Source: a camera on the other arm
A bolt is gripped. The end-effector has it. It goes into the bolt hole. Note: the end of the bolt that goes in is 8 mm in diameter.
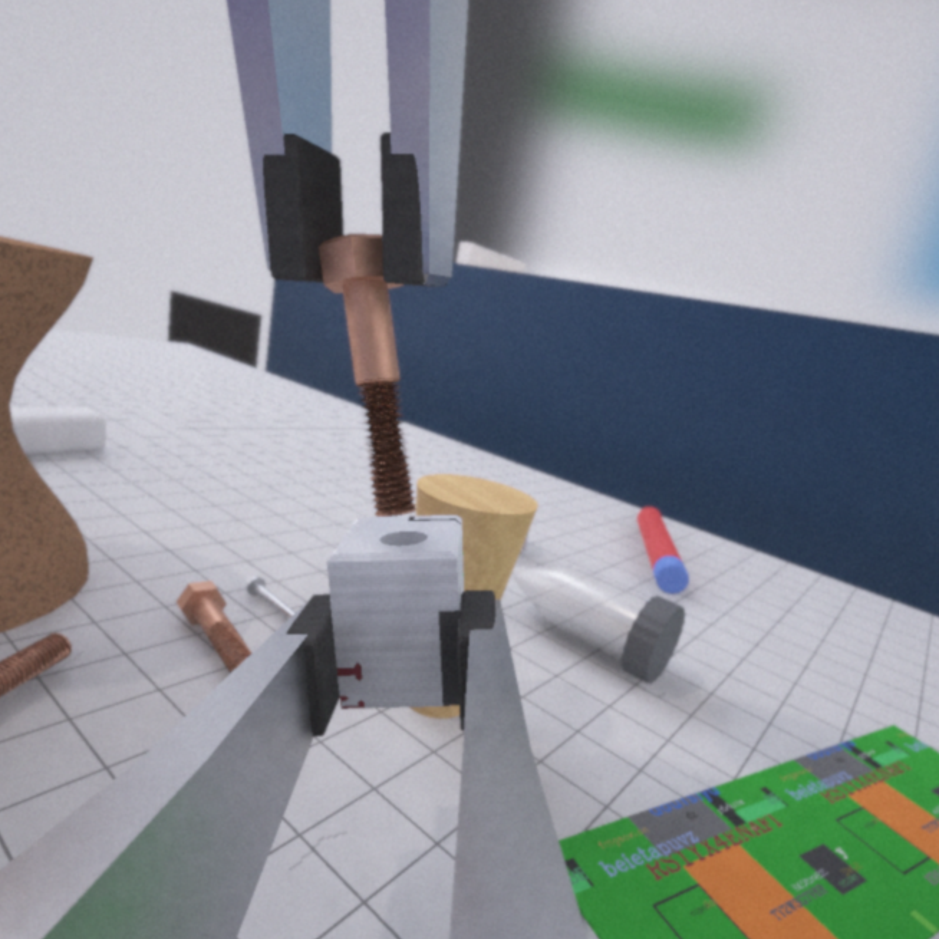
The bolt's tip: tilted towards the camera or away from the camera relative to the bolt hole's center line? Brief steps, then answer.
If it were straight, the bolt would be seen about 75° from end-on
It's seen about 81° from end-on
Its back end leans 81 - 75 = 6° away from the camera, so its tip points towards the camera
Answer: towards
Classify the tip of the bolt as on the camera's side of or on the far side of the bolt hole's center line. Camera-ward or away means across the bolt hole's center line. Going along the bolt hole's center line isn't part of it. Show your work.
Tip at x=395, y=513, bolt hole at x=403, y=538
Gap along the axis ≈ 4.3 mm
Pushed straight in, it lands at x=397, y=535
Its miss has a component of 3.7 px away from the camera
Scale that way ≈ 1.64 px/mm
Offset = 3.7 / 1.64 = 2.3 mm
Answer: far side
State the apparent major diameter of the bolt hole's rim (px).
48 px
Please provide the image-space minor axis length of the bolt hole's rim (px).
15 px
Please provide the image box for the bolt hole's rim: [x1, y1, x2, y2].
[379, 531, 427, 545]
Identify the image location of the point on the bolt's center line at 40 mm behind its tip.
x=365, y=288
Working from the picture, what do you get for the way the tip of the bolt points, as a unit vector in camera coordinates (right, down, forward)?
[0.11, 0.98, 0.16]
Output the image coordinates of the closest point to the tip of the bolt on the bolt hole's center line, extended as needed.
x=402, y=515
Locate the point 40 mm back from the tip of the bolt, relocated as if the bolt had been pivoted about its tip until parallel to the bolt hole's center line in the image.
x=381, y=283
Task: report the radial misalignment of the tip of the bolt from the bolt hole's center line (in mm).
2.5 mm
